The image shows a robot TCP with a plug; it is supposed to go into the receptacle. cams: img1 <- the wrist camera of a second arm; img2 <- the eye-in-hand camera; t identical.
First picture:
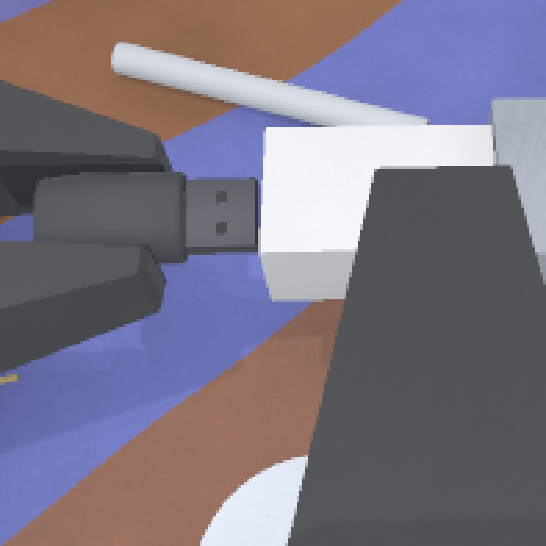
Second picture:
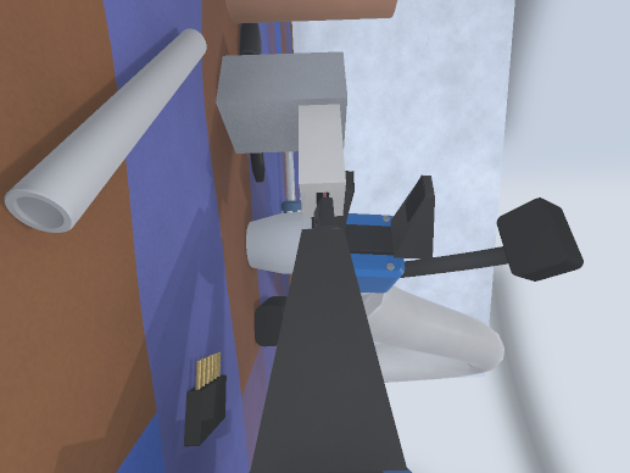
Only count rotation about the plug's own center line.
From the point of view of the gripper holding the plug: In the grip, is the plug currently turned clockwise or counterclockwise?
Clockwise
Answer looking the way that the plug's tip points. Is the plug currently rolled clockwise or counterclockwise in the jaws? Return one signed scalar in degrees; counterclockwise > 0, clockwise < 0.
-16
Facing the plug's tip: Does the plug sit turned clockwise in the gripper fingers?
No
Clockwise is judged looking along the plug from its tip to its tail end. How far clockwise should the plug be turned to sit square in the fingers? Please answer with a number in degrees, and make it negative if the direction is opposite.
16
